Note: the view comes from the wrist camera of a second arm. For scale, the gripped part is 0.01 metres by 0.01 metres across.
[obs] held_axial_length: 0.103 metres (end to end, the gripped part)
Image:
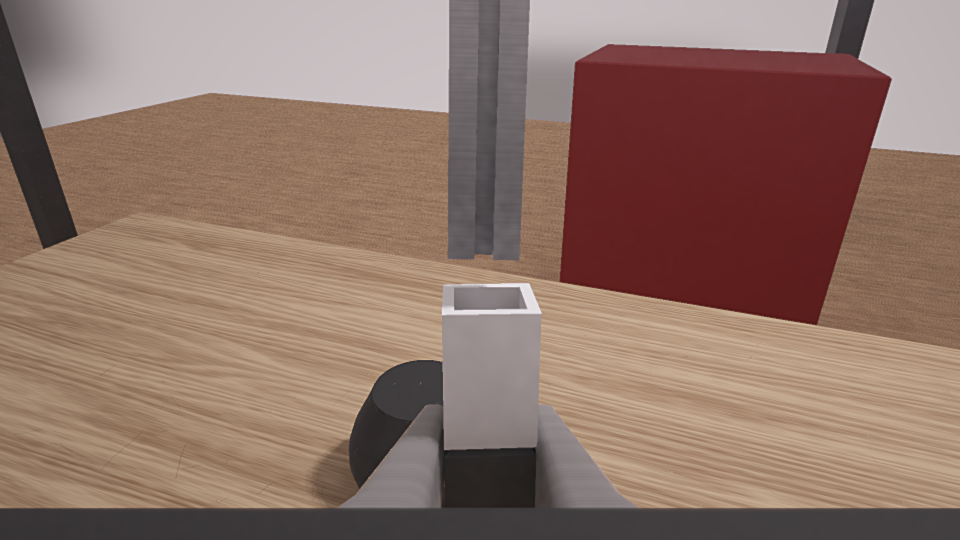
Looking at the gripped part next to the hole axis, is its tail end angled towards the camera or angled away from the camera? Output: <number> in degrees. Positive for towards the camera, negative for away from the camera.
-0.1
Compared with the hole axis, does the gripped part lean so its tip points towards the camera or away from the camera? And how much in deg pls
0.1 degrees towards
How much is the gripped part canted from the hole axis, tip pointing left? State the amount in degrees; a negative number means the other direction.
1.1
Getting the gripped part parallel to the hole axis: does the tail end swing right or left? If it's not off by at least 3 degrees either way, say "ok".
ok
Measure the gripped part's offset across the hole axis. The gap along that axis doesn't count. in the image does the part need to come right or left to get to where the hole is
right
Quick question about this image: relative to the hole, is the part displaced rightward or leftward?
It's displaced leftward.
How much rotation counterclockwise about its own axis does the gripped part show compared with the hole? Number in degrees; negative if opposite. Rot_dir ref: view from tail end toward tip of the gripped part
-2.5
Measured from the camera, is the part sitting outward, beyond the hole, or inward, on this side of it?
Outward
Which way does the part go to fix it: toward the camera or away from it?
Toward the camera, 2 mm.
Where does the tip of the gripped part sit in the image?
x=483, y=250
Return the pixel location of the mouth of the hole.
x=488, y=297
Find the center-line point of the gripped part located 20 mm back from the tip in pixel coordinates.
x=486, y=110
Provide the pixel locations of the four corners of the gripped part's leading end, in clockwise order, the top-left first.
x=451, y=242, x=515, y=243, x=519, y=260, x=447, y=259
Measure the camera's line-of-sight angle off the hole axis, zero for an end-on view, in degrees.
71.1
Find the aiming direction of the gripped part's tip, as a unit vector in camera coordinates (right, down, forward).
[-0.03, 0.96, 0.27]
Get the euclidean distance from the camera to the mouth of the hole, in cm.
8.6 cm
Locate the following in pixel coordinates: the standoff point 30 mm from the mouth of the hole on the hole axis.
x=490, y=85
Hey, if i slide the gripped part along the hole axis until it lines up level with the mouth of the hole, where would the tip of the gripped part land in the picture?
x=483, y=294
